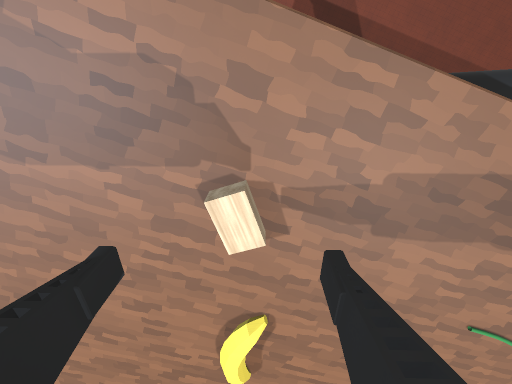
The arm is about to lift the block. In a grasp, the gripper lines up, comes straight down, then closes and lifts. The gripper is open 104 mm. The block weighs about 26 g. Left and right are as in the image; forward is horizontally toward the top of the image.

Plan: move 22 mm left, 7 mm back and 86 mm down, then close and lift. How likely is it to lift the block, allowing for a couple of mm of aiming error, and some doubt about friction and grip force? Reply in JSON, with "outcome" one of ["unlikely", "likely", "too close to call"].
{"outcome": "too close to call"}

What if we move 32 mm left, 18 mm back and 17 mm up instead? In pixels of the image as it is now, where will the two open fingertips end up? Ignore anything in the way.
(46, 313) and (258, 318)

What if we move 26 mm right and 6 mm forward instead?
(168, 252) and (375, 256)

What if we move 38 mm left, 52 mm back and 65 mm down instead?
(135, 254) and (253, 256)

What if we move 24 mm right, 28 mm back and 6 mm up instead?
(171, 308) and (363, 313)
